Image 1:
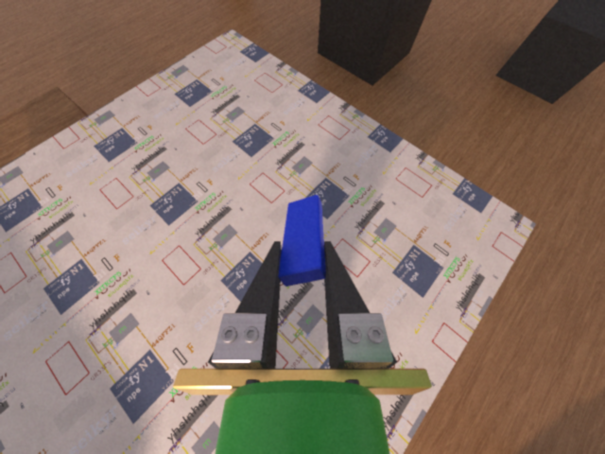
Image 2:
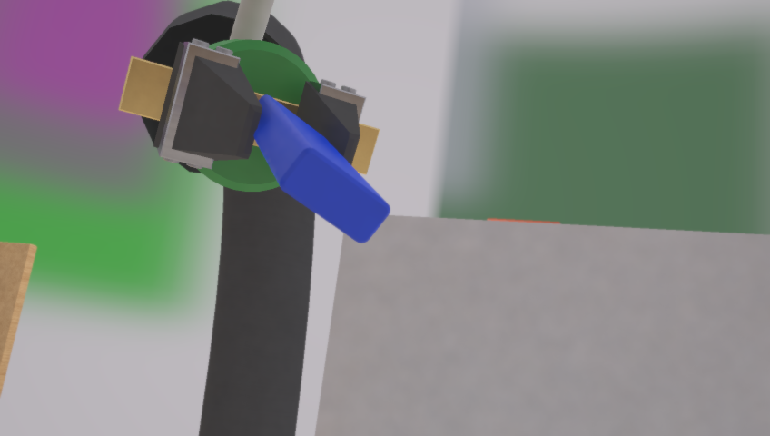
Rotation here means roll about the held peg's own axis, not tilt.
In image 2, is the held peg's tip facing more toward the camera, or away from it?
toward
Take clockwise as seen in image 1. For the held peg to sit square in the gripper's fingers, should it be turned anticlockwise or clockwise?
clockwise
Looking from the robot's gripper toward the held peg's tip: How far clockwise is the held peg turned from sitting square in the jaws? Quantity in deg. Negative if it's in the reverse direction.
-21
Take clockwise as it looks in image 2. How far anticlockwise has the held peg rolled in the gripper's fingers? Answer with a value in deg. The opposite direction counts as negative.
-21
